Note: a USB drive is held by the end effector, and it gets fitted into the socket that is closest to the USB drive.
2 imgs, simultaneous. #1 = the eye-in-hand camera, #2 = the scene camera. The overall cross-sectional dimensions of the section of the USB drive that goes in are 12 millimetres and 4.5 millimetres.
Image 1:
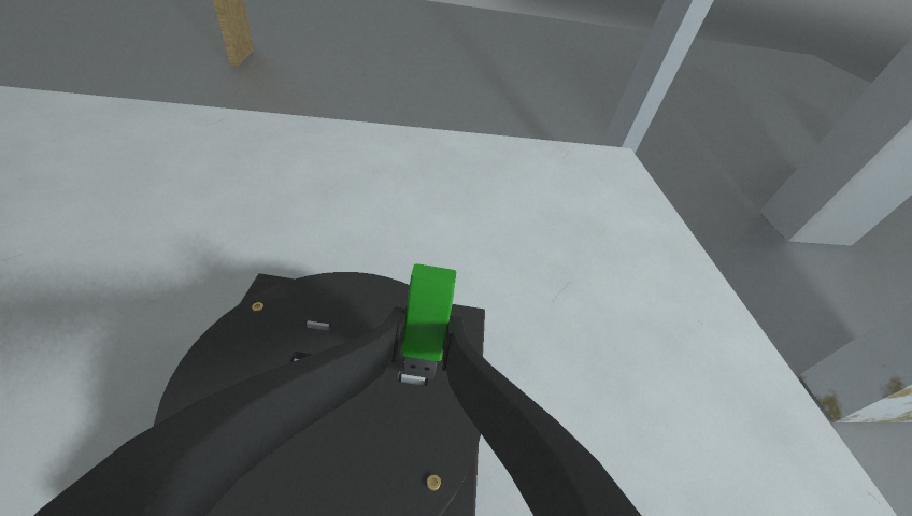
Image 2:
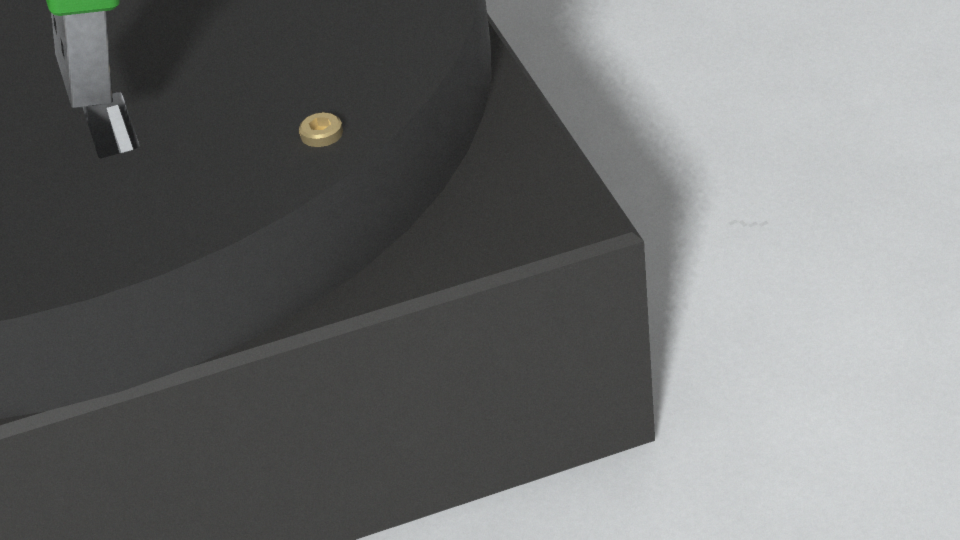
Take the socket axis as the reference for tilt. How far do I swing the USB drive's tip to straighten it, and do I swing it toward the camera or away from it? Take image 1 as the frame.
10°, away from the camera
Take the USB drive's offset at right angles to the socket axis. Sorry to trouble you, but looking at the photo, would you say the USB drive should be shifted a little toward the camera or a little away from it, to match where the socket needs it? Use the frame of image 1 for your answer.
away
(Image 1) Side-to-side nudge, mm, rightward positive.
-2.2 mm
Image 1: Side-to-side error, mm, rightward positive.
2.2 mm
